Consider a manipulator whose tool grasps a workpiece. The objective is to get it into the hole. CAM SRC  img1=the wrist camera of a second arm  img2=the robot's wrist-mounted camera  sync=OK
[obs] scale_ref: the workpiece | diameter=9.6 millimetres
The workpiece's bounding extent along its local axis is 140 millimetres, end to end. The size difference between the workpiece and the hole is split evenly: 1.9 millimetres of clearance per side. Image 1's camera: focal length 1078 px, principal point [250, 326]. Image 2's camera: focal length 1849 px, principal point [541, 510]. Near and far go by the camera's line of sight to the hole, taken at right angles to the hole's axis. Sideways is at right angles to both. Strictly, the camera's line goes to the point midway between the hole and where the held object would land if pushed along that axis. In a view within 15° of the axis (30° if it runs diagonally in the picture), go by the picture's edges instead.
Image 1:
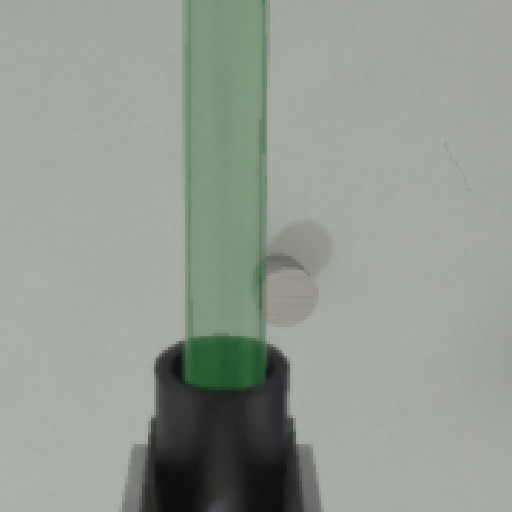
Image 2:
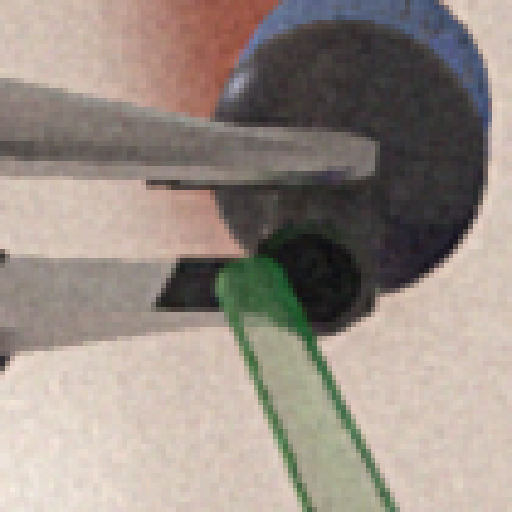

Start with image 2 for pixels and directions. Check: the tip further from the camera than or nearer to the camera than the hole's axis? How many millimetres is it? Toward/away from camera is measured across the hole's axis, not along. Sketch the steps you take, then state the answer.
Image 2: tip at [251, 288], hole at [313, 280]
Image 1: tip at [225, 378], hole at [222, 366]
Let g be the gap along the axis, d the offset away from image 2's camera, and s the offset to the right in image 2
s ≈ -7.6 mm
In image 2 it looks 3.5 mm out along the axis: 0.36 g + 0.93 d + 0.04 s = 3.5
In image 1 it looks -1.5 mm out along the axis: 0.87 g - 0.16 d + 0.46 s = -1.5
Solving: g = 2.8 mm, d = 3.0 mm
Answer: 3.0 mm further
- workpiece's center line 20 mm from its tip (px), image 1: [225, 211]
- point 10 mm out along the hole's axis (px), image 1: [222, 295]
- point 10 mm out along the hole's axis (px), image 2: [305, 306]
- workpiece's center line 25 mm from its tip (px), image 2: [282, 357]
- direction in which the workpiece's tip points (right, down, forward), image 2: [-0.29, -0.45, 0.85]
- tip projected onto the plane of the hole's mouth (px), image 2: [254, 281]
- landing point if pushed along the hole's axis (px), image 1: [225, 398]
